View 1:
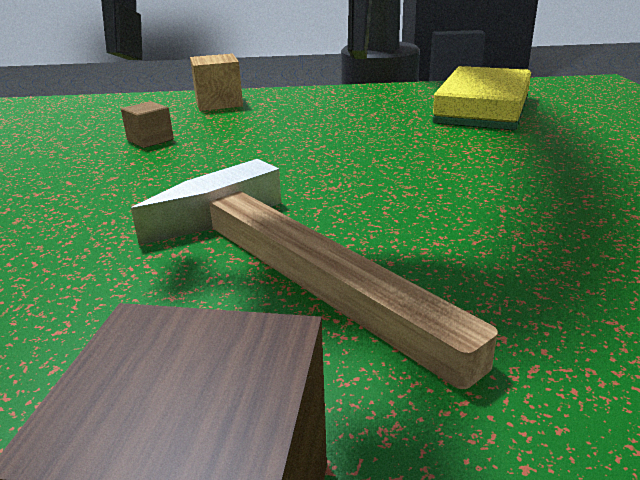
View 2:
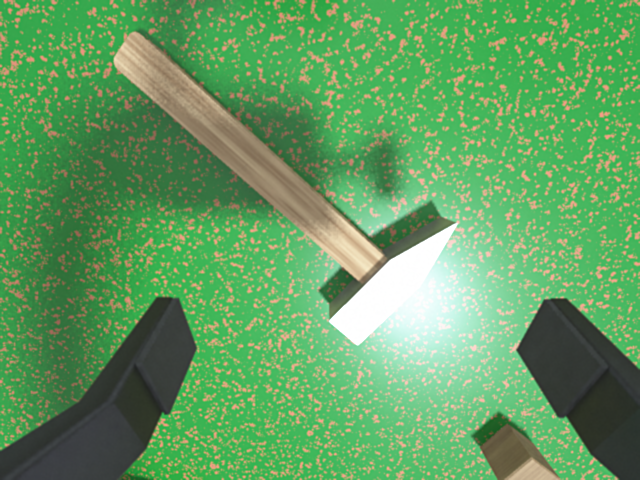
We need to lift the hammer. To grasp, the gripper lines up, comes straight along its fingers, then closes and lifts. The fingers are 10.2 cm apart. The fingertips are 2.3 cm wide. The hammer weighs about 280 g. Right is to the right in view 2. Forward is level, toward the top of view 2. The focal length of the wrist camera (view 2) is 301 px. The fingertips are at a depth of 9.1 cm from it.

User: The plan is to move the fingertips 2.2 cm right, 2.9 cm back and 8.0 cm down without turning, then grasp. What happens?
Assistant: It's held firmly, and lifts cleanly.
